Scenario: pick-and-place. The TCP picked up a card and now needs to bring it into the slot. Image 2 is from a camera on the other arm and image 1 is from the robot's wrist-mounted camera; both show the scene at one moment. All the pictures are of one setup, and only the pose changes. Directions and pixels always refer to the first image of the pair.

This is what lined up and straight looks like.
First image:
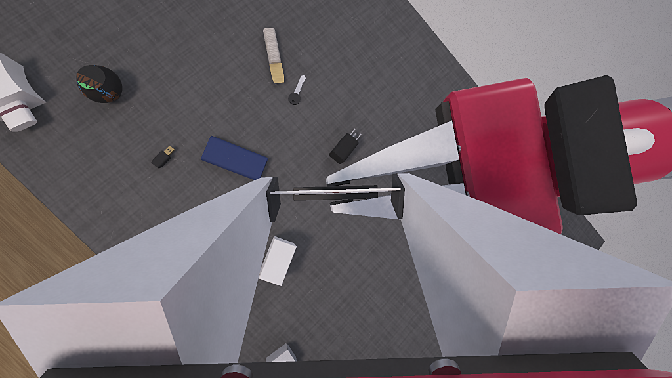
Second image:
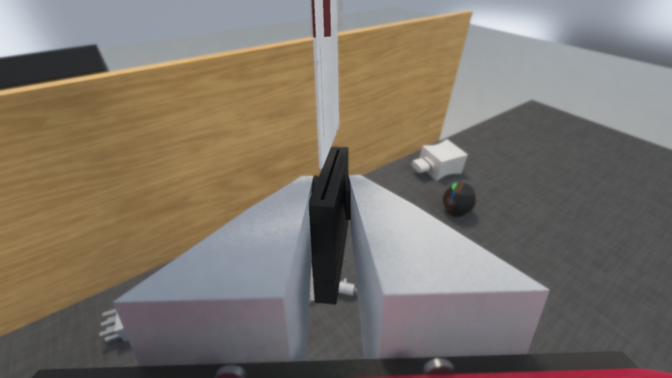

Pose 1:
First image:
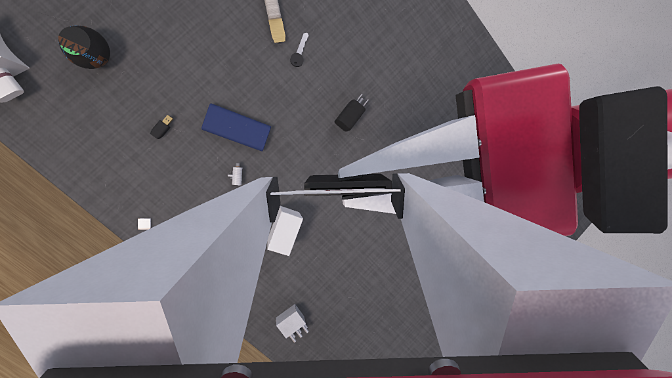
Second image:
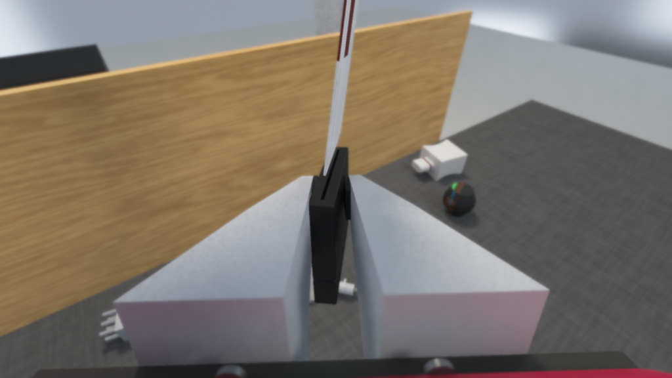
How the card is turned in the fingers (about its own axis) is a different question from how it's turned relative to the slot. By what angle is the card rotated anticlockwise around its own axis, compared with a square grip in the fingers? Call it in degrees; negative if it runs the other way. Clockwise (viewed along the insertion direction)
0
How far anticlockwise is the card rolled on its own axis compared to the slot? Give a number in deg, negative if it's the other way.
0
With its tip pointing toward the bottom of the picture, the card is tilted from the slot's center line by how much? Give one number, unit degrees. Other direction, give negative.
8
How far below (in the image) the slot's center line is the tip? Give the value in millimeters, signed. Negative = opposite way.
0.5

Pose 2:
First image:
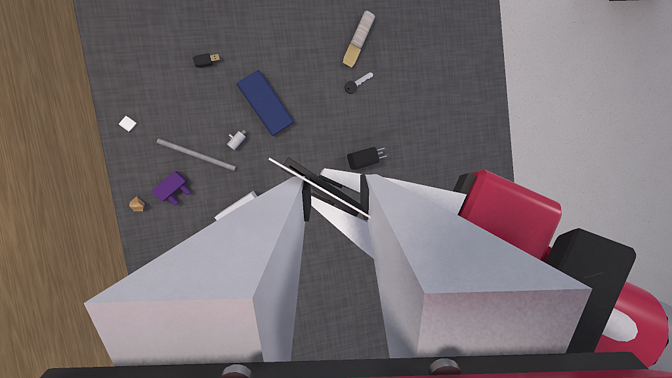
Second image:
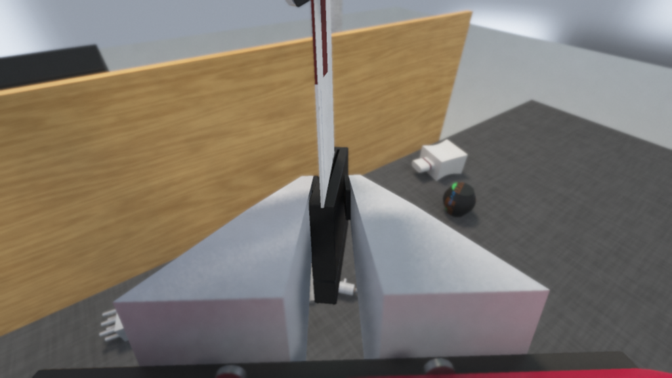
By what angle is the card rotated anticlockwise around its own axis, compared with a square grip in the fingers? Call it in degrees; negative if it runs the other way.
-32
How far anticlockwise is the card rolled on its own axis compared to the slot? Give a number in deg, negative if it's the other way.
3
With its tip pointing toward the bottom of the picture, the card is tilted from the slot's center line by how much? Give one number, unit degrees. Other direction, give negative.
0
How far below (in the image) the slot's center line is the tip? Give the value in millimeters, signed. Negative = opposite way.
3.9
